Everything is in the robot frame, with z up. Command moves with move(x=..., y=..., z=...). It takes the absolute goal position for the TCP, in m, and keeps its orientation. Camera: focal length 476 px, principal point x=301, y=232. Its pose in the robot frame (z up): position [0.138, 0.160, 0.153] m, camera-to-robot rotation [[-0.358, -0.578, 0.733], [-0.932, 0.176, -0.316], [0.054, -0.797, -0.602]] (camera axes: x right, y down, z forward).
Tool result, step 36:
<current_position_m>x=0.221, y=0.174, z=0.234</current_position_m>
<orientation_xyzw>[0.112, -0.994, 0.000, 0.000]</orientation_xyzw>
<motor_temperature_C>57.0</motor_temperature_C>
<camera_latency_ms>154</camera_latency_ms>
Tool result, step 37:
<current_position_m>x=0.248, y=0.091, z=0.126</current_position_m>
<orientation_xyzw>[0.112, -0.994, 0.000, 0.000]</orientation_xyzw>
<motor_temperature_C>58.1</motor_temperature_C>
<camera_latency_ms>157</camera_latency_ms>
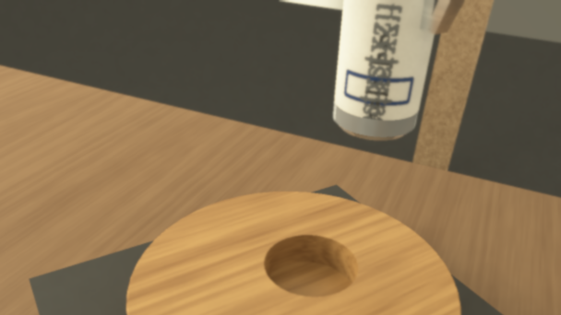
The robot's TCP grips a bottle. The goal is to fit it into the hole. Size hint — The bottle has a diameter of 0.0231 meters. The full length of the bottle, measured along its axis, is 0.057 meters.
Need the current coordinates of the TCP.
x=0.248, y=0.091, z=0.126

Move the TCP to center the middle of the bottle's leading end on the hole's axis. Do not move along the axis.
move(x=0.246, y=0.108, z=0.126)

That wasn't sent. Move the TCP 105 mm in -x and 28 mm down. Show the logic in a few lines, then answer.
Now at x=0.248, y=0.091, z=0.126
Move by x=-0.105, y=0.000, z=-0.028
x: 0.248 - 0.105 = 0.143
y: 0.091 + 0.000 = 0.091
z: 0.126 - 0.028 = 0.098
=> move(x=0.143, y=0.091, z=0.098)

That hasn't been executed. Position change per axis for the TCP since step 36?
x=0.027, y=-0.083, z=-0.108
